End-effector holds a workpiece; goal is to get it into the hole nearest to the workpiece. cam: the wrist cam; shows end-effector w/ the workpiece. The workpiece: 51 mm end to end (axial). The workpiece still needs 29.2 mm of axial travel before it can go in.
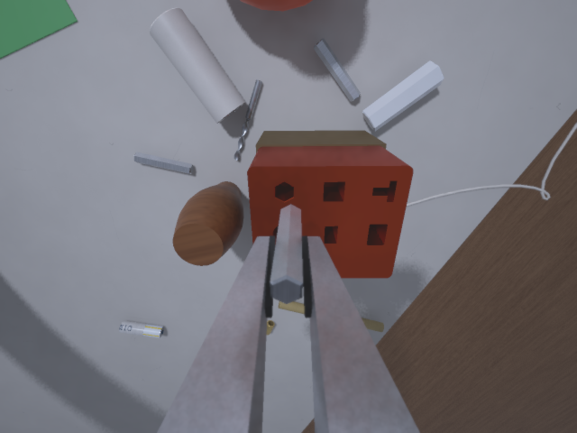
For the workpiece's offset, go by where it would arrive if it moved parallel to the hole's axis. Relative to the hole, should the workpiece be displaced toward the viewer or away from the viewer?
Away from the viewer

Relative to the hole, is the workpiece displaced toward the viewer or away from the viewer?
Toward the viewer

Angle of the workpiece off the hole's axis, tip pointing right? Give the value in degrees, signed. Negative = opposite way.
1

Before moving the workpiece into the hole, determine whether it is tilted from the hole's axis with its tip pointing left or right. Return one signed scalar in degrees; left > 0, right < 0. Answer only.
-1
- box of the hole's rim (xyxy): [274, 182, 293, 201]
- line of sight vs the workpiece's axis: 24°
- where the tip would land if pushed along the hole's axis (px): (291, 190)
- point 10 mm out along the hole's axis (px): (283, 199)
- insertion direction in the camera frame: [0.01, -0.45, 0.89]

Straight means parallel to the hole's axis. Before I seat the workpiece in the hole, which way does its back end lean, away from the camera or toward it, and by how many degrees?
Toward the camera, by 2 degrees.

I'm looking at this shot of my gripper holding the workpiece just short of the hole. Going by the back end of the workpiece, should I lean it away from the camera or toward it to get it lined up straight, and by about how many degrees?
Away from the camera, 2°
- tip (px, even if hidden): (290, 214)

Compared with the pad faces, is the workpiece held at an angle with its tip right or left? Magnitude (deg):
2° right
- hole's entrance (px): (284, 192)
